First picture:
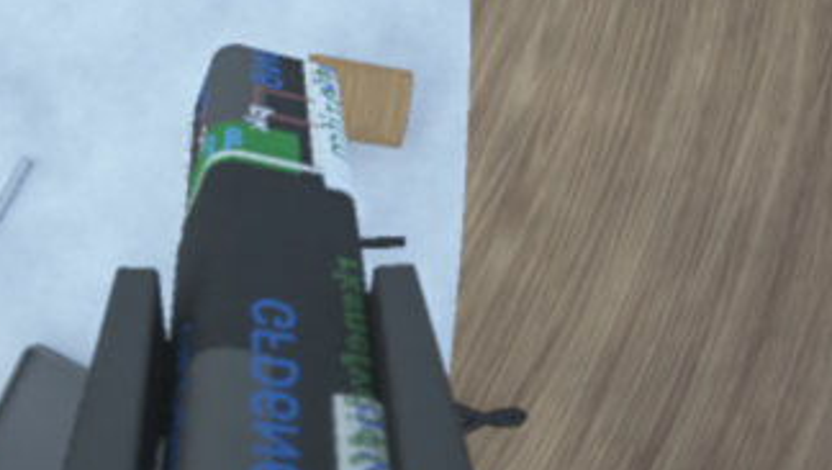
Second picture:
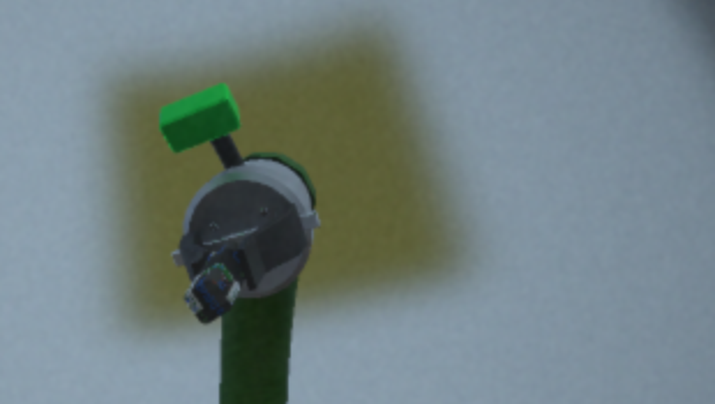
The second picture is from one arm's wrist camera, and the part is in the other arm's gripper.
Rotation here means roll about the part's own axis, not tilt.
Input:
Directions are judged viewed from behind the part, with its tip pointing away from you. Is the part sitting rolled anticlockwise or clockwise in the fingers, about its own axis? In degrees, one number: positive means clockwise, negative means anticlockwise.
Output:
18
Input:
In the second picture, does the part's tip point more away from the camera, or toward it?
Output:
toward
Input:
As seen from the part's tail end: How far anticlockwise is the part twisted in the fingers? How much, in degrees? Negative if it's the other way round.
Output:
-18
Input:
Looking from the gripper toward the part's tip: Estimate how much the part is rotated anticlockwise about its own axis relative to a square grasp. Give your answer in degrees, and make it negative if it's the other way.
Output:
-18
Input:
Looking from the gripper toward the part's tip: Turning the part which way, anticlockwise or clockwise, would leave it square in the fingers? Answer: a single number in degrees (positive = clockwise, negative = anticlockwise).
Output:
-18
